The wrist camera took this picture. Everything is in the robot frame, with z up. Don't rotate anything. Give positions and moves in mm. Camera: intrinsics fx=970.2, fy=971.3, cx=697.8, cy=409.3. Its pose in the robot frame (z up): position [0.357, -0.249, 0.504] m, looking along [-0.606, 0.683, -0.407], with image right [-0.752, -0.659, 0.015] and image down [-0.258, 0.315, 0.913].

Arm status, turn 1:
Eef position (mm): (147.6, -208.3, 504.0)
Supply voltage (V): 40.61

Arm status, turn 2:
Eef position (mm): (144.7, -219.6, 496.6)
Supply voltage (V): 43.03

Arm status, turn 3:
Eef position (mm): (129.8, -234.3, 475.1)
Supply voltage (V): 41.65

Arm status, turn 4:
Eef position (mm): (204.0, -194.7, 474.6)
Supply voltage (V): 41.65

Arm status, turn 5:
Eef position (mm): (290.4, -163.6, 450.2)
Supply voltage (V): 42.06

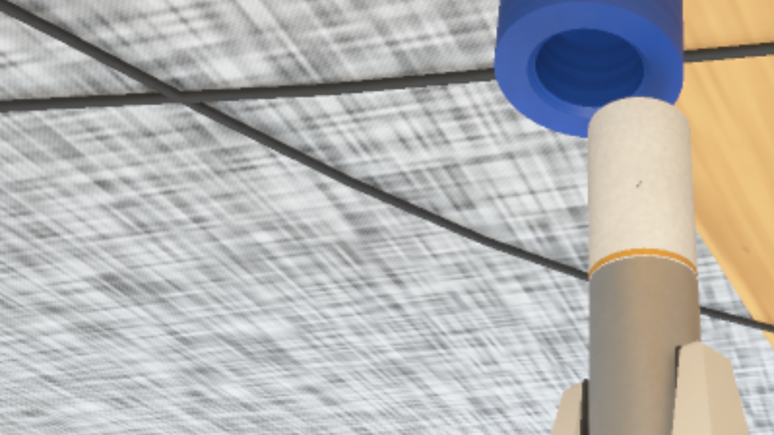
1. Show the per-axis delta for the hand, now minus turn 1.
(142.8, 44.7, -53.8)
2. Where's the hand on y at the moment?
-163.6
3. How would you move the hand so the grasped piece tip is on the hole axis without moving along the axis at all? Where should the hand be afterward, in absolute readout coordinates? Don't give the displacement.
(297.2, -160.8, 450.2)
